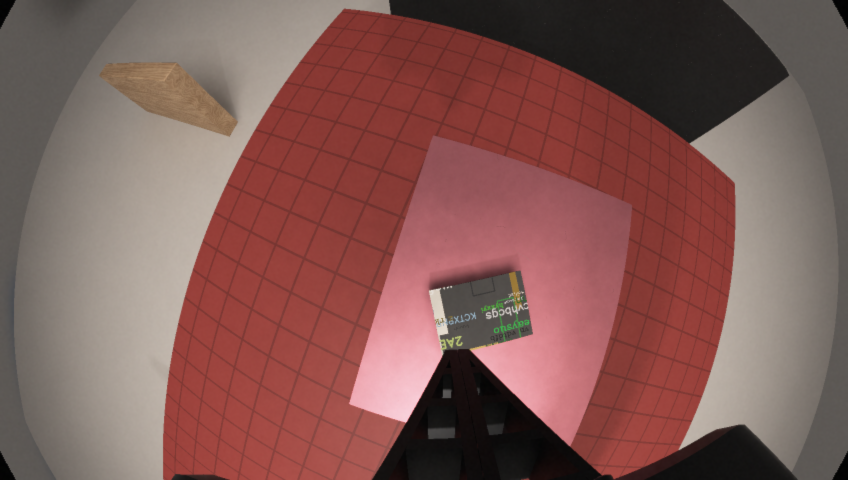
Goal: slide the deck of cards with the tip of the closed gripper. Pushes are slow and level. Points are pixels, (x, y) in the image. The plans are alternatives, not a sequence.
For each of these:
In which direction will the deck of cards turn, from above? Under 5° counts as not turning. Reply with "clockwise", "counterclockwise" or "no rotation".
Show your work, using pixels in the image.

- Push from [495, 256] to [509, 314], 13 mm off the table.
Center of mass: [481, 313]
Looking along the push, its line passes 25 mm left of the center of mass.
Pushing on the left turns it clockwise.
Answer: clockwise

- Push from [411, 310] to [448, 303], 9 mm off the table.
Center of mass: [481, 313]
Looking along the push, its line passes 16 mm left of the center of mass.
Pushing on the left turns it clockwise.
Answer: clockwise

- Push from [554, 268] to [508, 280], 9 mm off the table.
Center of mass: [481, 313]
Looking along the push, its line passes 25 mm right of the center of mass.
Pushing on the right turns it counterclockwise.
Answer: counterclockwise
